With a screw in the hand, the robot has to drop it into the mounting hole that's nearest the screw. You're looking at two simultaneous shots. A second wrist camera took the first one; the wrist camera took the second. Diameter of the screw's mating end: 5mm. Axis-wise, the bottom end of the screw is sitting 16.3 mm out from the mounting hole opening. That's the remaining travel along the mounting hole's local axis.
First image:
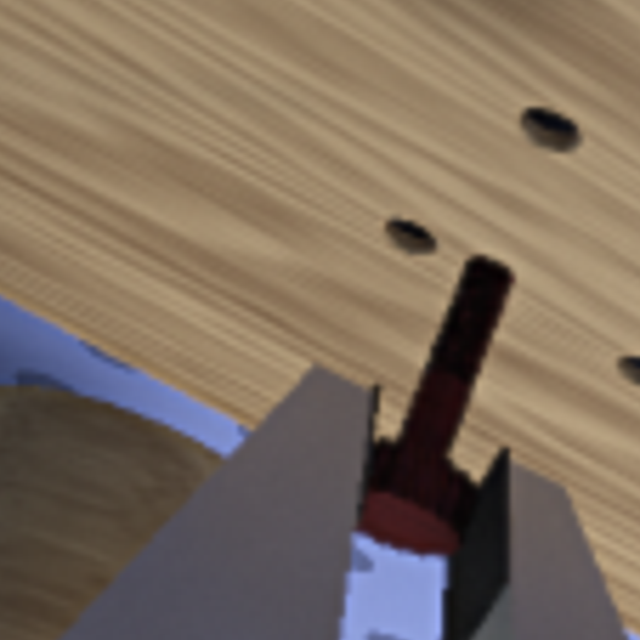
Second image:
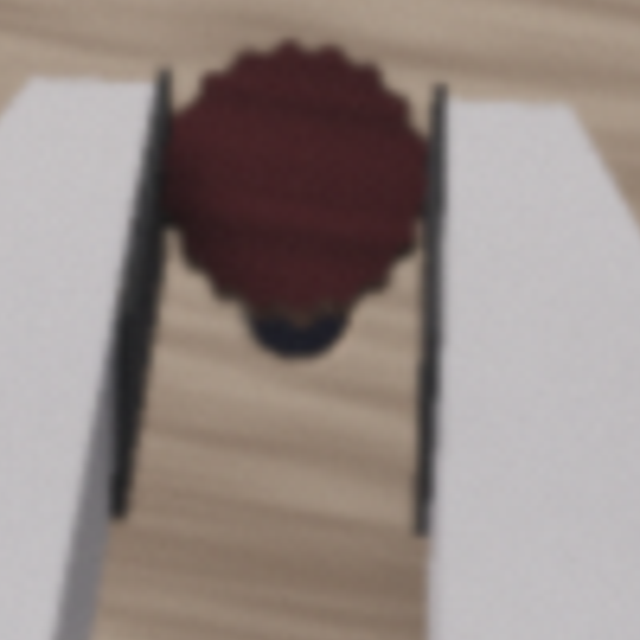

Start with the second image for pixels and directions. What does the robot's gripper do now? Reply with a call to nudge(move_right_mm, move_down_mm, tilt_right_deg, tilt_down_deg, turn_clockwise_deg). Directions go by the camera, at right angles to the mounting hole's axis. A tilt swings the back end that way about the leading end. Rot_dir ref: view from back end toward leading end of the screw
nudge(-0.3, 0.0, 0, 0, 0)
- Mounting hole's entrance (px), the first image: [547, 130]
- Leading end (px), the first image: [490, 270]
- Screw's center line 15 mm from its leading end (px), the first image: [436, 412]
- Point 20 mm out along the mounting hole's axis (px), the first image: [481, 304]
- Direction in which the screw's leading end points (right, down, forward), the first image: [0.32, -0.80, 0.52]
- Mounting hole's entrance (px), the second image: [298, 306]
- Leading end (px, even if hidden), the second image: [301, 261]
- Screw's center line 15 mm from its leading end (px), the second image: [298, 213]
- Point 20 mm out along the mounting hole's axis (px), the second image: [294, 251]
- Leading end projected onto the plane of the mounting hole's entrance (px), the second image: [304, 306]
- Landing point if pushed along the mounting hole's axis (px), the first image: [544, 129]
